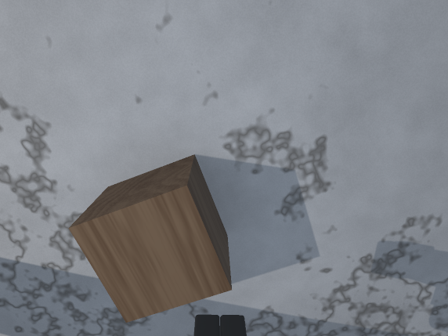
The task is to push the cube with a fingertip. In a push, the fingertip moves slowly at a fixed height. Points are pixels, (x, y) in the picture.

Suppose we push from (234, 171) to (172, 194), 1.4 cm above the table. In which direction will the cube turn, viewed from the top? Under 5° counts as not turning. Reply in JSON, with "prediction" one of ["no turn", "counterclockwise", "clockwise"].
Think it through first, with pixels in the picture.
In the picture, it goes mostly left.
The center of mass is at (162, 232). Projected to the push's height, it's at (166, 219).
The push's line passes above the center of mass.
Pushing left, above the center of mass, turns it counterclockwise.
Answer: {"prediction": "counterclockwise"}
